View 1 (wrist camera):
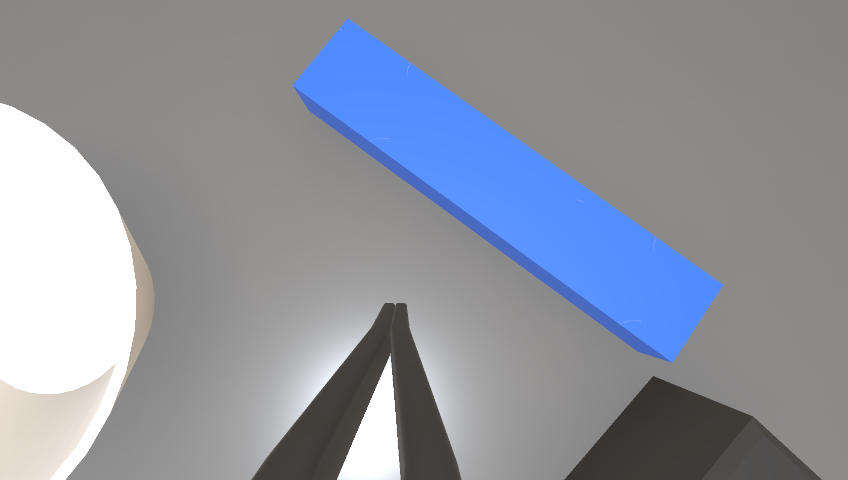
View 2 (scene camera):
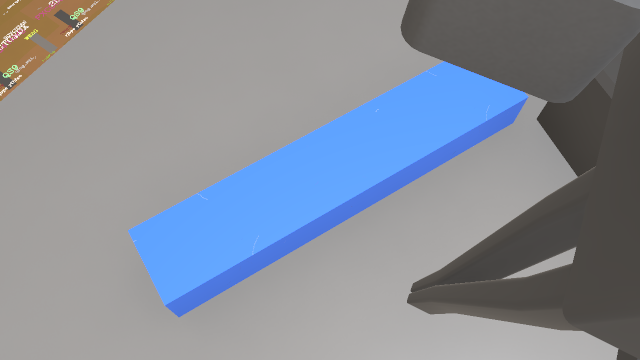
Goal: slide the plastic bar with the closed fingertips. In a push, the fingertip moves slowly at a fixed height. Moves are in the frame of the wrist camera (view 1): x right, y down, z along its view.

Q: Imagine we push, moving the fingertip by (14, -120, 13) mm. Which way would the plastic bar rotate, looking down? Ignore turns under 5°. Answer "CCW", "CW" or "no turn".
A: CW
